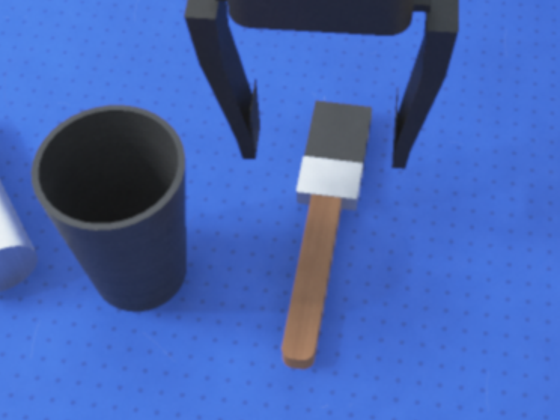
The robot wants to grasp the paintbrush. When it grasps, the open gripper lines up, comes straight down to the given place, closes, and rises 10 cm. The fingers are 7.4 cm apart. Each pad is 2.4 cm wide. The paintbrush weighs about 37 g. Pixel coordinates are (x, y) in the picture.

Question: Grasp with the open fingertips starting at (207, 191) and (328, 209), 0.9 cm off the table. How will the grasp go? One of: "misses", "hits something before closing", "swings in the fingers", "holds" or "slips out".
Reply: hits something before closing
